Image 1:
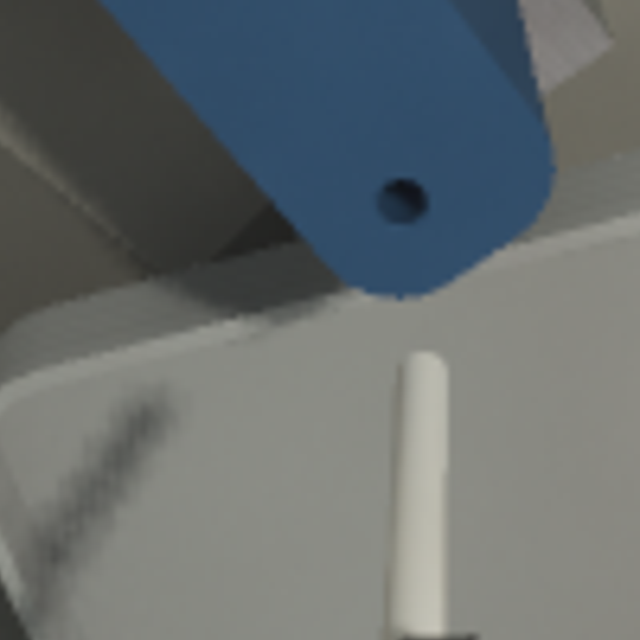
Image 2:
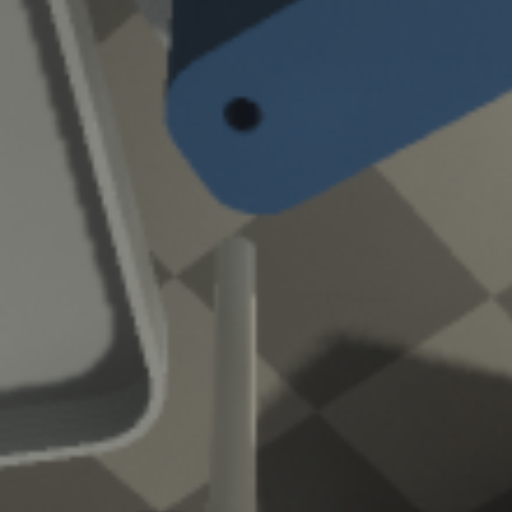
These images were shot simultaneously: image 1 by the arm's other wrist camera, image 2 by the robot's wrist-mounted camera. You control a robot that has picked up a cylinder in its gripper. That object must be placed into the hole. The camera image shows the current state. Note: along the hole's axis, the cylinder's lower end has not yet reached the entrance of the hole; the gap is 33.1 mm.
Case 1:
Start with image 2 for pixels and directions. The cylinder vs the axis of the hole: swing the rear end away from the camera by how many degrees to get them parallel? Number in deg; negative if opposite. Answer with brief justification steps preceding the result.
If it were straight, the cylinder would be seen about 33° from end-on
It's seen about 29° from end-on
Its rear end leans 33 - 29 = 4° closer to the camera, so its tip points farther from the camera
So: 4
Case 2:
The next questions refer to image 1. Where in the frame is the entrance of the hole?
(401, 204)
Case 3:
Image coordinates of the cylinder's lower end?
(421, 375)
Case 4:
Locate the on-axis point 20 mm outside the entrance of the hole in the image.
(410, 298)
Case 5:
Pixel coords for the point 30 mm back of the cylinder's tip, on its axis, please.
(415, 571)
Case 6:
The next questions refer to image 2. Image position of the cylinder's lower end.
(235, 252)
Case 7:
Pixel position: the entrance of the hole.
(241, 115)
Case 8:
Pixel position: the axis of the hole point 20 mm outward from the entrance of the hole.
(241, 192)
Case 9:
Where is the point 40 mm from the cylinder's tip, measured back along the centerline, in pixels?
(232, 450)
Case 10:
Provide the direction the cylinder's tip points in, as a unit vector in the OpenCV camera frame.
[0.01, -0.62, 0.78]
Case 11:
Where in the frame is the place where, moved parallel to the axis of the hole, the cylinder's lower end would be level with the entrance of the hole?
(236, 118)
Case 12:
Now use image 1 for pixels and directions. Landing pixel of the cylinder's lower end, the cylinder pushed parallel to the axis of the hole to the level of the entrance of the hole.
(406, 211)
